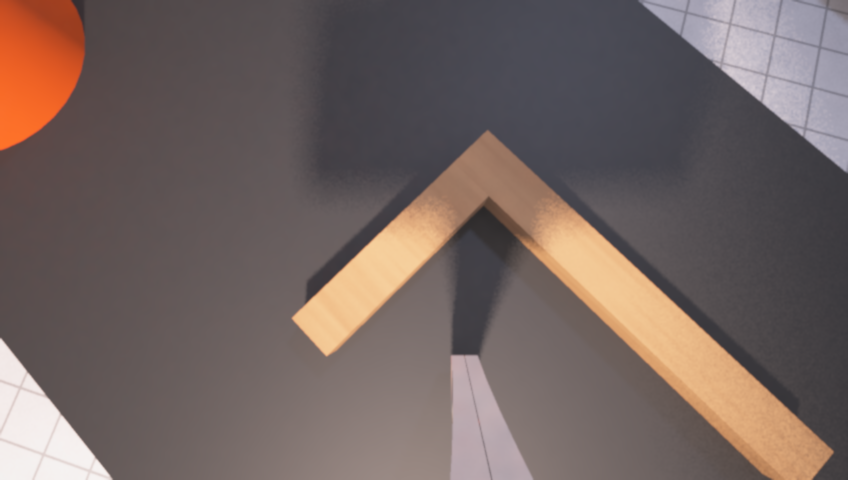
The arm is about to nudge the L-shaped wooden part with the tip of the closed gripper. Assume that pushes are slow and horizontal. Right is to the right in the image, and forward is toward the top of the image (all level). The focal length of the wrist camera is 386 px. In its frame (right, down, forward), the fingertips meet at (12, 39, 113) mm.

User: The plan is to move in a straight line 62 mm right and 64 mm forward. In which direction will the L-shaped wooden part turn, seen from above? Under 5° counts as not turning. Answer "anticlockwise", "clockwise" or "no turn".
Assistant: no turn

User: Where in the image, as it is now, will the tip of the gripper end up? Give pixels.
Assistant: (656, 163)
